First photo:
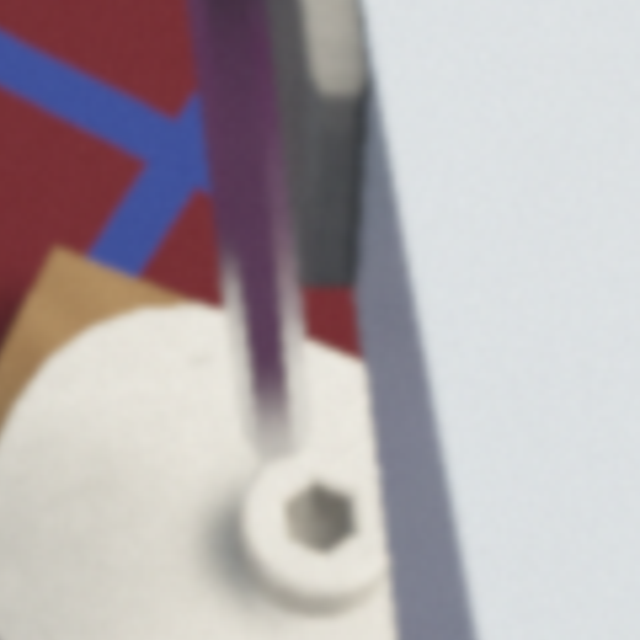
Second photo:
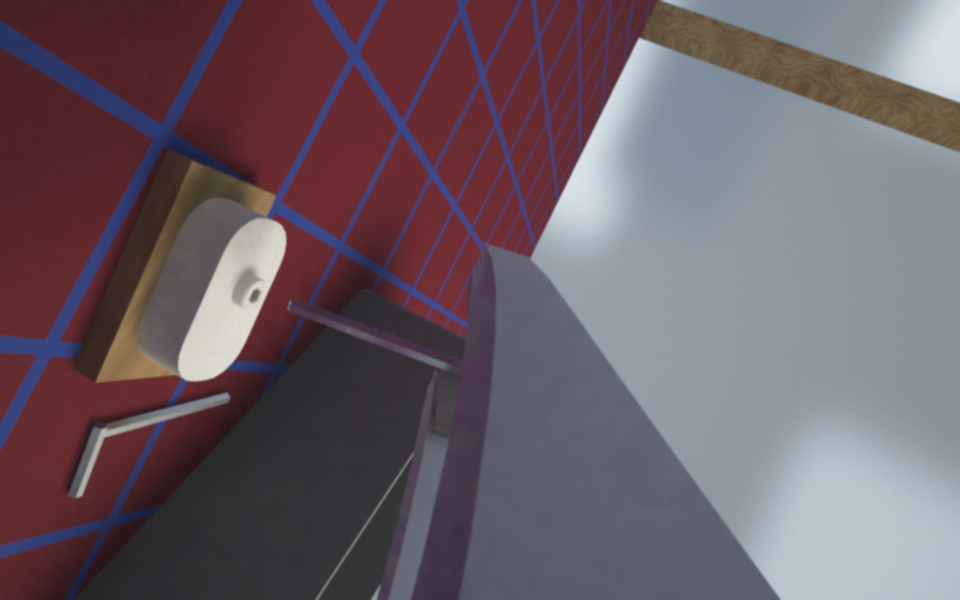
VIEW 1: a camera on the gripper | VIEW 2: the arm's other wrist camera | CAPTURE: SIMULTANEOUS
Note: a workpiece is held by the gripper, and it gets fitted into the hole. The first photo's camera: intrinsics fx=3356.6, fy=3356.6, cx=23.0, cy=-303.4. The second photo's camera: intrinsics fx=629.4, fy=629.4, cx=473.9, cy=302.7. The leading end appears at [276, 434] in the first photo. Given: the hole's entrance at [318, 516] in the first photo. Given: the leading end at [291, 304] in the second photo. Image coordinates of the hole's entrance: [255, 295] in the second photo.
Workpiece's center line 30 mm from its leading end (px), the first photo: [236, 64]
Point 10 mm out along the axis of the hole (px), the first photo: [324, 431]
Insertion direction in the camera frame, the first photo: [0.04, 0.60, 0.80]
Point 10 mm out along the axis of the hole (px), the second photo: [291, 314]
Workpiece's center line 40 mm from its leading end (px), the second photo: [458, 367]
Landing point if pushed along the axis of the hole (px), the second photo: [257, 287]
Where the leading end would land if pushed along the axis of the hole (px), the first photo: [273, 514]
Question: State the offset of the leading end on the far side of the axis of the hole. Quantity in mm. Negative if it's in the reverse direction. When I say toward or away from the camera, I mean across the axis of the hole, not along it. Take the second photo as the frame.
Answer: -1.2
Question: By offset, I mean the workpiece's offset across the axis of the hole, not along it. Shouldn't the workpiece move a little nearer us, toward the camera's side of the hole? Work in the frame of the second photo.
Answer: No
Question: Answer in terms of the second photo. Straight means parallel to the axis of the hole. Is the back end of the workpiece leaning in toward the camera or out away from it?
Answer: away
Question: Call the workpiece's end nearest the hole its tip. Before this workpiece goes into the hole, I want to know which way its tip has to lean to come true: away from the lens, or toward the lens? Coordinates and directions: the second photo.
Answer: Away from the lens
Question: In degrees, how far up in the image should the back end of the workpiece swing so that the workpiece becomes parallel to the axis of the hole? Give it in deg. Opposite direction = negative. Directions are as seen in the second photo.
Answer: -6
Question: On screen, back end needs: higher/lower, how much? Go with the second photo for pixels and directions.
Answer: Lower, 6°
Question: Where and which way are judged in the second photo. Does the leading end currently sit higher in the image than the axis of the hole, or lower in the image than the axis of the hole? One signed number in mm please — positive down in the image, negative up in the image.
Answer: -1.9
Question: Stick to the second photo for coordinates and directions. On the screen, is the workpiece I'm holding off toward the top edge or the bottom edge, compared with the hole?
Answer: top
